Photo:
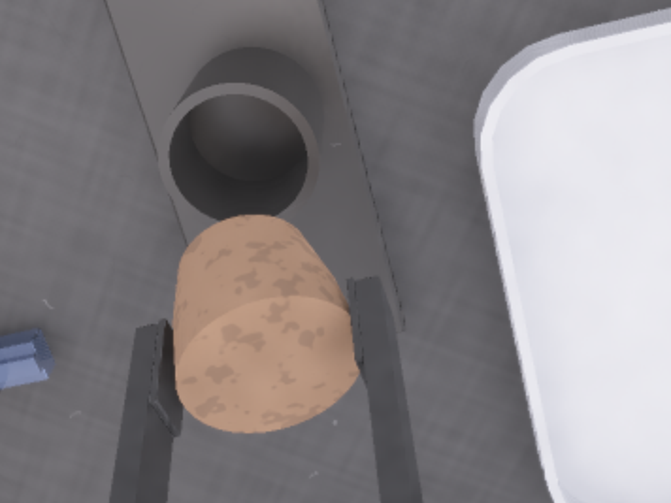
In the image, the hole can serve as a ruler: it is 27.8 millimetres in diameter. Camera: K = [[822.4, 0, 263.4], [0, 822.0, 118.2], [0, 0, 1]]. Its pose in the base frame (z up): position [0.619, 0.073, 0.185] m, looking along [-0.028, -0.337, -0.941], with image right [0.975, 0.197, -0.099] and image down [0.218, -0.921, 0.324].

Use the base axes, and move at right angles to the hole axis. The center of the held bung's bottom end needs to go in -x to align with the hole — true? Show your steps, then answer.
Move right ≈ -6.7 mm, along [1.00, -0.07, 0.00]
Move away from the camera ≈ -7.3 mm, along [-0.07, -1.00, 0.00]
x: -6.7 × 1.0 + -7.3 × -0.07 = -6.2 mm
Answer: Yes

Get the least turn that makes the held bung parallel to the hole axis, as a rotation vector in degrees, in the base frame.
[-9, -20, 0]

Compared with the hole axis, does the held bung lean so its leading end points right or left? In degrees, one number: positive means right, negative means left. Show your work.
Leading end at [244, 267]
20 mm back along its center line: [269, 356]
If it were straight, that would be at [228, 334]
The difference has a component of 46.2 px right
At about 6.71 px/mm, that's 46.2 / 6.71 = 6.9 mm
Its rear end leans asin(6.9 / 20) = 20° that way, so its leading end points left
Answer: -20

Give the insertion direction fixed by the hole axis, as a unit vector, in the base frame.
[0.00, 0.00, -1.00]

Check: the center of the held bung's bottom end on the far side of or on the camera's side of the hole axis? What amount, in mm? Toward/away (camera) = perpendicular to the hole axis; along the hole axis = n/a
Far side, 7.3 mm

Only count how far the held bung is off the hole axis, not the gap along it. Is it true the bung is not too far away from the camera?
No

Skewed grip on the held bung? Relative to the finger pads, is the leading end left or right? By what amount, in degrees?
Left, 13°

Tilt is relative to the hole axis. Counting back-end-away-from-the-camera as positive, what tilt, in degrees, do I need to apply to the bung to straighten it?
-8 degrees

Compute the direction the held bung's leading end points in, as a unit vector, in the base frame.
[-0.33, 0.16, -0.93]
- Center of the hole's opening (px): [237, 160]
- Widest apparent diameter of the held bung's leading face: 134 px
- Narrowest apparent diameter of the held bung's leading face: 98 px
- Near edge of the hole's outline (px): [256, 97]
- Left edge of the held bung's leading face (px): [179, 264]
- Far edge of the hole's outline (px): [220, 221]
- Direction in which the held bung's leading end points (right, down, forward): [-0.20, -0.52, 0.83]

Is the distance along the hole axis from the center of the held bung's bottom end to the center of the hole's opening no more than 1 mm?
No
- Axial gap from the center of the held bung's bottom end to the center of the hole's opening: 26.6 mm
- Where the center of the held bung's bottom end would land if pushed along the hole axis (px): [260, 202]
